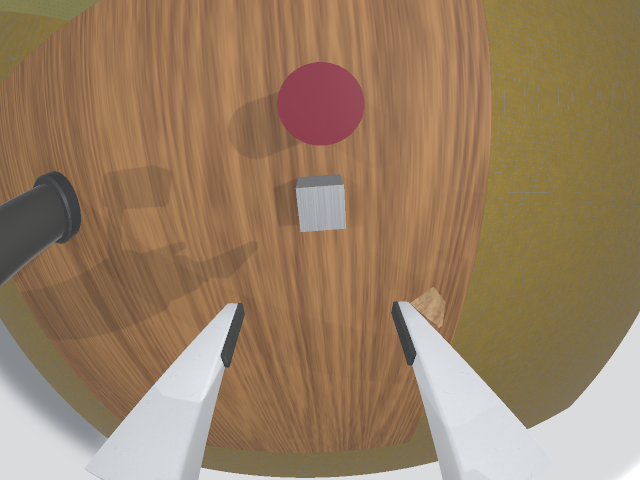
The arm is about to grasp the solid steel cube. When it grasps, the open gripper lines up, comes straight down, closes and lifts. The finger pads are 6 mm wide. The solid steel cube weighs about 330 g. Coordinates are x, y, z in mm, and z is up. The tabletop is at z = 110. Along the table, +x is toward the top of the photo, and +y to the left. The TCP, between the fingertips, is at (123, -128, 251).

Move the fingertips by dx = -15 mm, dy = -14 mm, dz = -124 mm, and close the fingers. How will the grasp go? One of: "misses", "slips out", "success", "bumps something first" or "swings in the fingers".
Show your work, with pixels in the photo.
Open fingertips: (297, 222) and (370, 222)
Their height above the table: 17 mm
Way in: clear.
The fingers overlap it by 18 mm from their tips.
They meet a corner or a slope.
That's too steep for friction to hold.
Answer: slips out

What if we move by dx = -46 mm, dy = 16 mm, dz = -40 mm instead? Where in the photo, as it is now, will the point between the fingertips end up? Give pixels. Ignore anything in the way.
(292, 322)

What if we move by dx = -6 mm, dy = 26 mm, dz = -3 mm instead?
(256, 314)
